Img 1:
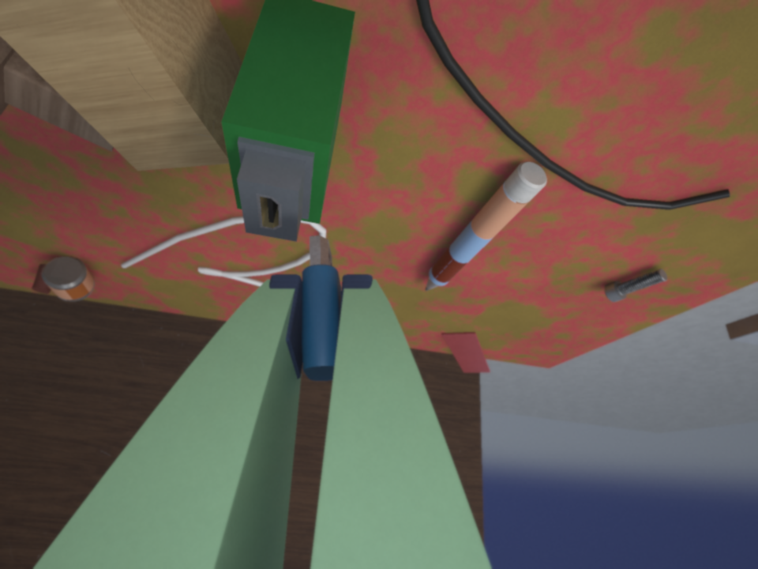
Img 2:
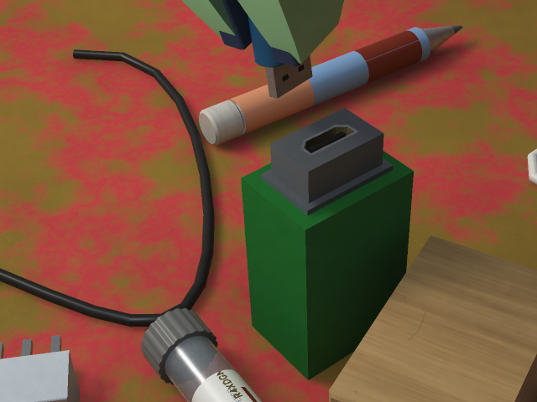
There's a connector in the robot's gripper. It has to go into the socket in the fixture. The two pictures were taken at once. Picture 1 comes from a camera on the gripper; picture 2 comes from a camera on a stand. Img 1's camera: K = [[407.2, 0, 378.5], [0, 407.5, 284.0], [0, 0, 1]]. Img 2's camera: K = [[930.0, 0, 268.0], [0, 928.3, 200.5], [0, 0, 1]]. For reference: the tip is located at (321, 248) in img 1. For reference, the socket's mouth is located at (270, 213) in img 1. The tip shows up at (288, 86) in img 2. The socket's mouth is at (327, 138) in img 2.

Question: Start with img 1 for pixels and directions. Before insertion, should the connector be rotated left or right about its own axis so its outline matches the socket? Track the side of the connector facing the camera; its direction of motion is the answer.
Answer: Right
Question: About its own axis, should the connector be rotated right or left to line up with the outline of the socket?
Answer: Right
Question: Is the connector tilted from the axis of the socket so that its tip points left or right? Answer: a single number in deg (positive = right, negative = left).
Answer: -9.3
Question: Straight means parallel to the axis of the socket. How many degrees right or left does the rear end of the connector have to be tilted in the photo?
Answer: 9.3° left.
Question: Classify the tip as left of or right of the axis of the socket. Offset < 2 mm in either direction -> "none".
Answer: Right
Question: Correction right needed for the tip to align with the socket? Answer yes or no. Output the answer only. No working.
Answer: No
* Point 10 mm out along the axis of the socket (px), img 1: (262, 244)
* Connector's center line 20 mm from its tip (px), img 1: (323, 317)
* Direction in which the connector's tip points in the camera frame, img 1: [-0.07, -0.91, 0.41]
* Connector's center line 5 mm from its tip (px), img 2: (286, 68)
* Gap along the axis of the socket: 8 mm
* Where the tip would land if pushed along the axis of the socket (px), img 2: (289, 111)
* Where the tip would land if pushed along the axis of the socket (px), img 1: (326, 224)
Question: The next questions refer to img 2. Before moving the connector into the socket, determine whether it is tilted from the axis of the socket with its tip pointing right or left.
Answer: Right
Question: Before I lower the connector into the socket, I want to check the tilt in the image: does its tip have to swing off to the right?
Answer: No
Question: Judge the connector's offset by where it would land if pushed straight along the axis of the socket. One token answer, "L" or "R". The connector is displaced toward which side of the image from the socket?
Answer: L
